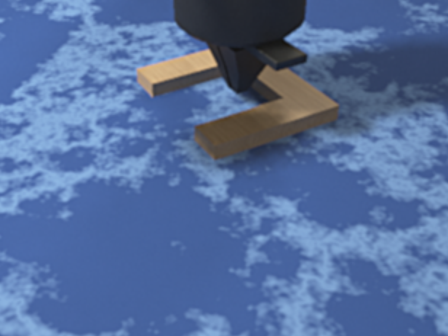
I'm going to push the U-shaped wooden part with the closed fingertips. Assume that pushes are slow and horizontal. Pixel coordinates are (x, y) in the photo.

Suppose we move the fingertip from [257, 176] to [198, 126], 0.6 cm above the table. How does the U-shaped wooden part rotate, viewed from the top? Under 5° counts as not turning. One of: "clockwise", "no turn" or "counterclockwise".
clockwise
